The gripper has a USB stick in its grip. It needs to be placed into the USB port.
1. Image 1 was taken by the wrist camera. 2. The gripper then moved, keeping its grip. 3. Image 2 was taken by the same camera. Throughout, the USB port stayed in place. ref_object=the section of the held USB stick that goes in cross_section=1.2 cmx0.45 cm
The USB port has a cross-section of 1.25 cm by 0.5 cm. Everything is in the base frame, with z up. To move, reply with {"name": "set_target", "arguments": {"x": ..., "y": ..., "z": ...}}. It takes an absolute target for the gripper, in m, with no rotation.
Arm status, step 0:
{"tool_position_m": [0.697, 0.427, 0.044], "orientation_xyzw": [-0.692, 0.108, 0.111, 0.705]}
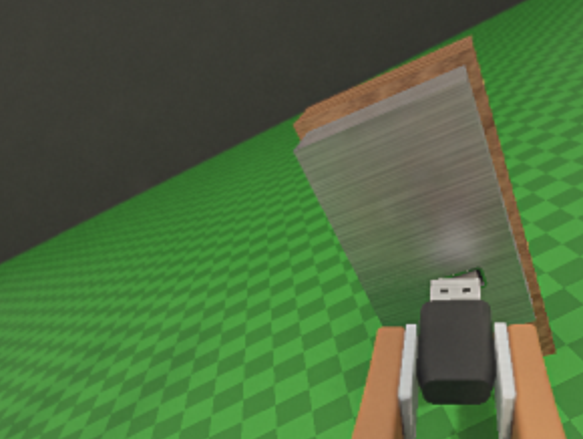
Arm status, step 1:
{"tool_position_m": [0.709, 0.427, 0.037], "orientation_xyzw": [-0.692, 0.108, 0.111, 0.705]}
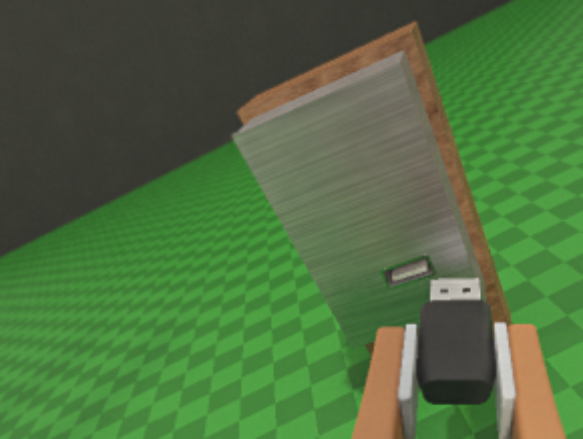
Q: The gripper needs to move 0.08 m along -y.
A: {"name": "set_target", "arguments": {"x": 0.709, "y": 0.347, "z": 0.037}}
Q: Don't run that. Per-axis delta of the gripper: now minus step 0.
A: [0.012, 0.000, -0.007]
